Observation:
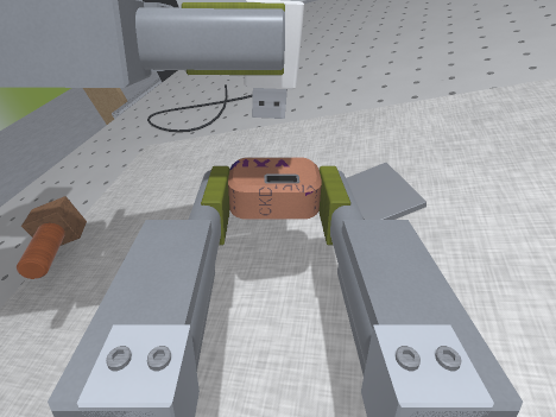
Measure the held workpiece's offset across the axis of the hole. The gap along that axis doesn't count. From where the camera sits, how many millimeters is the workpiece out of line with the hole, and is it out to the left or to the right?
6 mm, to the left
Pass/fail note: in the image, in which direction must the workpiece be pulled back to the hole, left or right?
Right
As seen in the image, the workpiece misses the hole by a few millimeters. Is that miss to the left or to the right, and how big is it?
To the left, 6 mm
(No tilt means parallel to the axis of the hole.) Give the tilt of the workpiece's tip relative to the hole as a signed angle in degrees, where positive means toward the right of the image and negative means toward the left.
-3°
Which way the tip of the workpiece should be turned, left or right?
It should be turned to the right.
